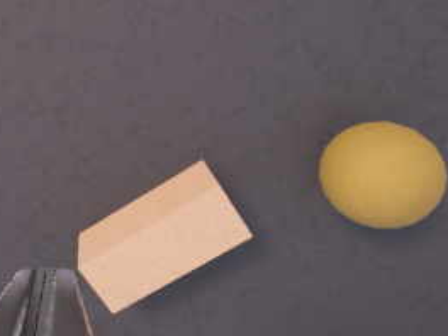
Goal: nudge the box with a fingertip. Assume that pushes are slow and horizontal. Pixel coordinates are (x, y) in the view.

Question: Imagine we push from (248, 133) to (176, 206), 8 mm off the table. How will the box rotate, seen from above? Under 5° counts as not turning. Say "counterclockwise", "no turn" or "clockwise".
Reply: no turn
